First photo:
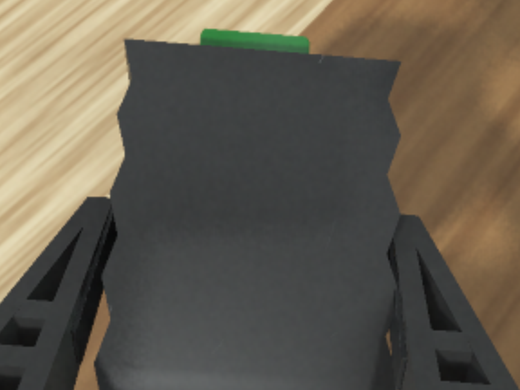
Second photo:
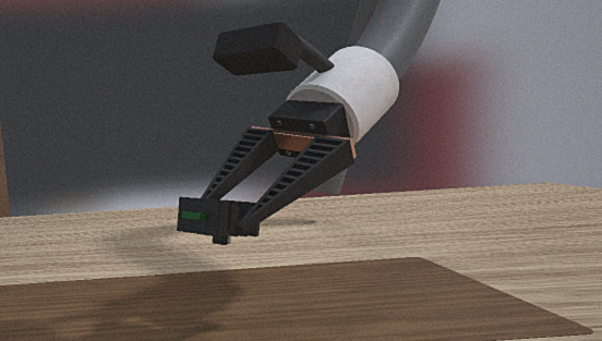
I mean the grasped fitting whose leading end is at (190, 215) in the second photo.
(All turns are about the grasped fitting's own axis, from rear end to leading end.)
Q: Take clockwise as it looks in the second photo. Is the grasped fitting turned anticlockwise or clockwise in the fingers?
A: anticlockwise
